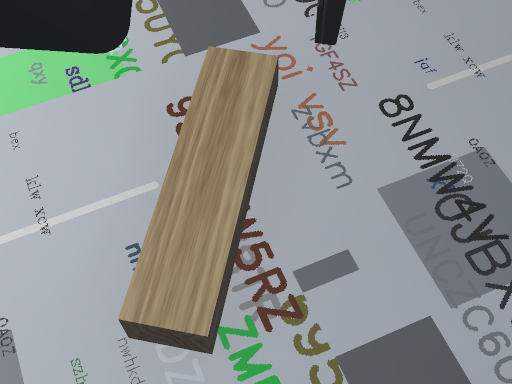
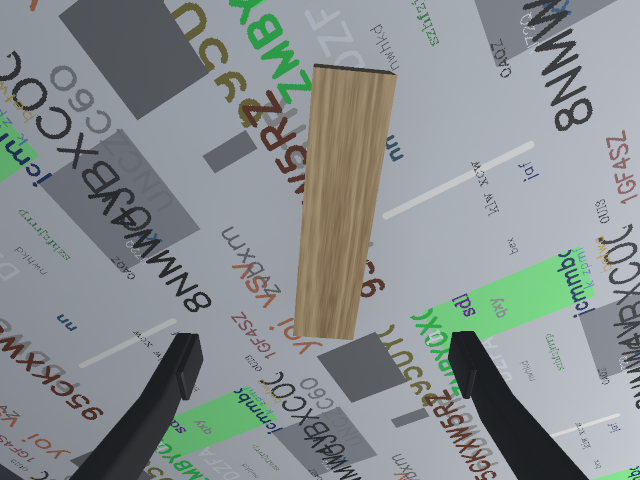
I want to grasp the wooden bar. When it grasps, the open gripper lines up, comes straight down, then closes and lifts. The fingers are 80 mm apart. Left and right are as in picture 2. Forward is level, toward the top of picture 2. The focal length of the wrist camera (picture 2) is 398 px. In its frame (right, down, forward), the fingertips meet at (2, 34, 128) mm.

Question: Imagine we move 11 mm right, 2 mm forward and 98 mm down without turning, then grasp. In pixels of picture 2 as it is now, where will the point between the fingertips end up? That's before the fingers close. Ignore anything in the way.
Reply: (343, 215)

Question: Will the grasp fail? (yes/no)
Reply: yes

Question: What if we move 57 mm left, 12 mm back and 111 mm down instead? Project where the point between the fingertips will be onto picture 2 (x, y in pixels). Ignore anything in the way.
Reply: (226, 228)

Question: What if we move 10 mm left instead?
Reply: (295, 345)
